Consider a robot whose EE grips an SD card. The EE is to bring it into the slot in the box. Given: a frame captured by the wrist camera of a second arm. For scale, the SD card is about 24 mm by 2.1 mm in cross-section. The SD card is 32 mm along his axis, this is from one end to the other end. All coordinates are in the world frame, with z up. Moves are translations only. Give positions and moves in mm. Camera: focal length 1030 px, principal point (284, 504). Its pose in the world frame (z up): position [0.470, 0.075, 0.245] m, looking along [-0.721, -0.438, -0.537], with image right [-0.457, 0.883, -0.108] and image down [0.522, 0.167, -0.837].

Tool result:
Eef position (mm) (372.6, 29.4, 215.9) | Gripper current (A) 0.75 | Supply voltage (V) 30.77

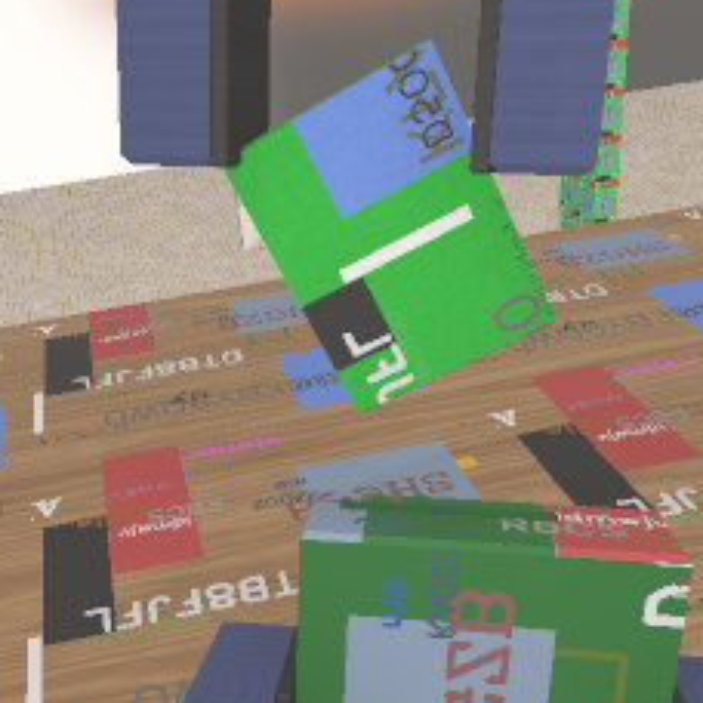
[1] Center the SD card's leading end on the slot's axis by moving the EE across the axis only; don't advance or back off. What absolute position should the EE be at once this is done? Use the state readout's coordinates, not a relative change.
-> (372.1, 29.6, 215.8)

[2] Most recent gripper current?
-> 0.75 A
